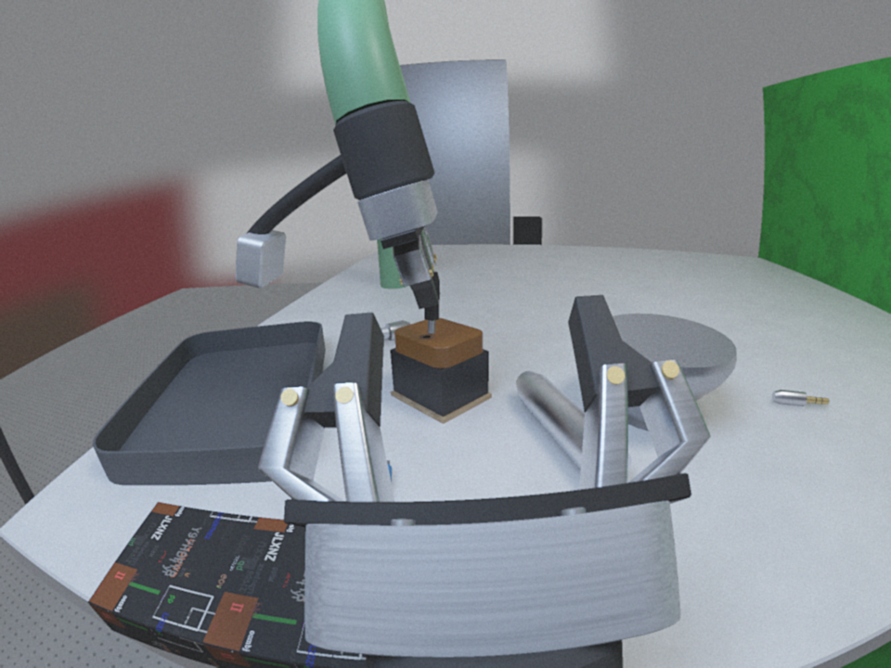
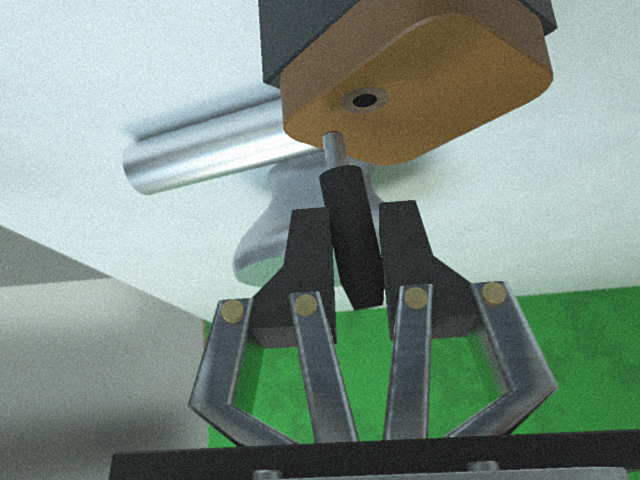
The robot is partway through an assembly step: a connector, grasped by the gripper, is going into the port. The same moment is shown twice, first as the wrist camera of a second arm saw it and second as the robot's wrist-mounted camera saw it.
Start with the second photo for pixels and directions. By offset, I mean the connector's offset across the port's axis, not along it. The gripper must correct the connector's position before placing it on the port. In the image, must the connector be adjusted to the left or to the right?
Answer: To the right
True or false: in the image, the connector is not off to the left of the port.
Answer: False
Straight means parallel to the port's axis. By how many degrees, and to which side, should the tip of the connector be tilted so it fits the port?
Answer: 6° to the right
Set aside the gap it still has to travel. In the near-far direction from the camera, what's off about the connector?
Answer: It's too far from the camera.
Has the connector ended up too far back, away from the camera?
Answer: Yes
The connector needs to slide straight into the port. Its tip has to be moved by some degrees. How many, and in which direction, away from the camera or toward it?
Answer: 3 degrees, away from the camera.
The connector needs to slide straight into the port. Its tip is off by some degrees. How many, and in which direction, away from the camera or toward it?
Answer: 3 degrees, toward the camera.
